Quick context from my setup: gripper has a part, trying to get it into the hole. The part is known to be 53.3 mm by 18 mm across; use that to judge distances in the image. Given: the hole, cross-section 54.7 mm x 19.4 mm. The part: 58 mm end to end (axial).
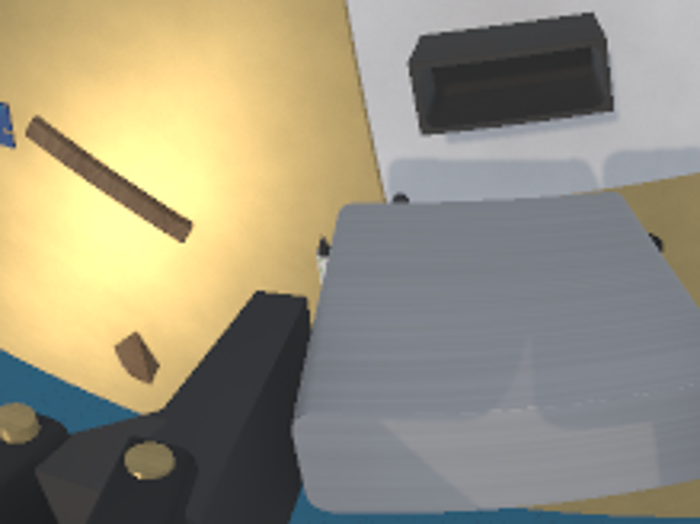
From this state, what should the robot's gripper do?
Tilt the part's rear end 7 degrees to the left and 3 degrees away from the viewer, pivoting on its leading end. Roll it 8 degrees anticlockwise, as seen from its rear end. Shift the part 0.0057 m to the right and 0.0016 m toward the viewer. Then slide it straight in.
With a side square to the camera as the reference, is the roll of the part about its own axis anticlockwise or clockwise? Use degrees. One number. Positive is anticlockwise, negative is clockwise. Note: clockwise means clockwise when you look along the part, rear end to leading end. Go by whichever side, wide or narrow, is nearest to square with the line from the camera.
-9
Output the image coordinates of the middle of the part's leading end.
(484, 242)
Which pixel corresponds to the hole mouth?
(512, 89)
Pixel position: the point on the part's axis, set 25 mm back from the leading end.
(498, 315)
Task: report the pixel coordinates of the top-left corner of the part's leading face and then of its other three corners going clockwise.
(336, 202), (625, 189), (621, 270), (344, 285)
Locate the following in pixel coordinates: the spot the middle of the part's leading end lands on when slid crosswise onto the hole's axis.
(515, 236)
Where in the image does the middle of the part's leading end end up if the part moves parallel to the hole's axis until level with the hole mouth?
(492, 93)
